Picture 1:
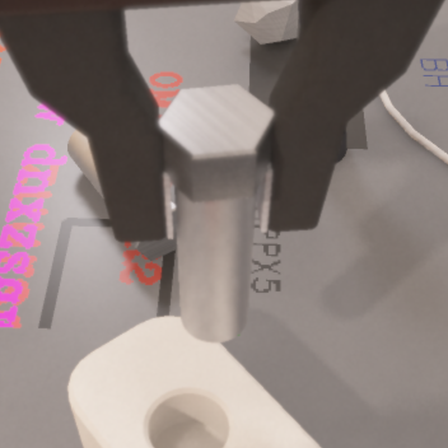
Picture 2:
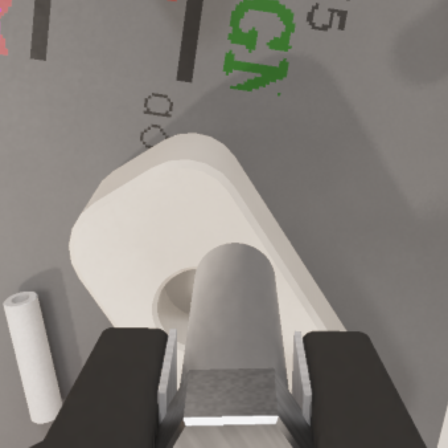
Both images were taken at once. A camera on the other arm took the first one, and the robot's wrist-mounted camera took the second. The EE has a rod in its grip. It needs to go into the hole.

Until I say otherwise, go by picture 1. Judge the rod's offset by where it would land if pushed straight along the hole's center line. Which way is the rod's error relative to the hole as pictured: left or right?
Right
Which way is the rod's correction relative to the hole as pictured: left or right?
Left
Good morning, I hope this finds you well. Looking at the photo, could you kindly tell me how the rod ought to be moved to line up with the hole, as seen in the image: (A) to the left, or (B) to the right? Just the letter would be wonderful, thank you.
A
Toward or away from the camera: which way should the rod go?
Toward the camera
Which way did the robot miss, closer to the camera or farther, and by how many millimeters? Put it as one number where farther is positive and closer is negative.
+16.5 mm
